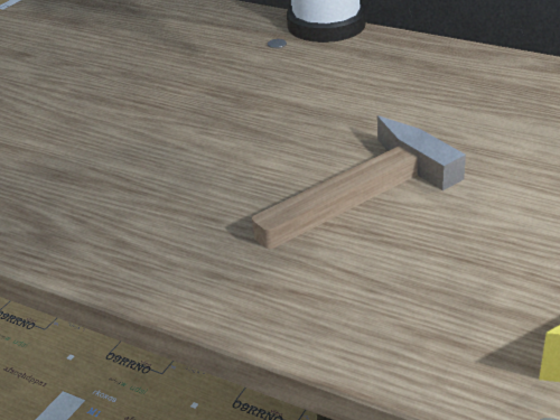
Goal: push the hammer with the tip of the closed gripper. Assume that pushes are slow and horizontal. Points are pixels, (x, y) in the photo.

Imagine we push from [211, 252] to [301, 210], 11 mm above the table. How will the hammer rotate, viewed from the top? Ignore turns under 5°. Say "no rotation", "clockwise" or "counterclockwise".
no rotation

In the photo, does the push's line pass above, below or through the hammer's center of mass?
Through it

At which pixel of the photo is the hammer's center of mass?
[414, 157]

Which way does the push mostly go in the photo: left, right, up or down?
right
